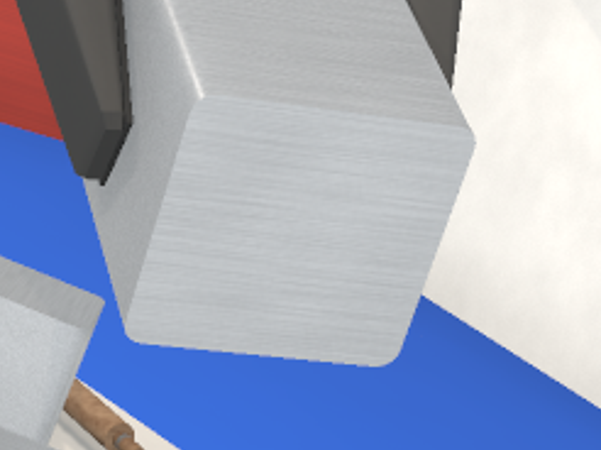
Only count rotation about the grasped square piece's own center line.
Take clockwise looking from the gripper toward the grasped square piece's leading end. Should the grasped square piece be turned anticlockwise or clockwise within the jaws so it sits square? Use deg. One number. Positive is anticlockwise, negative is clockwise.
-4
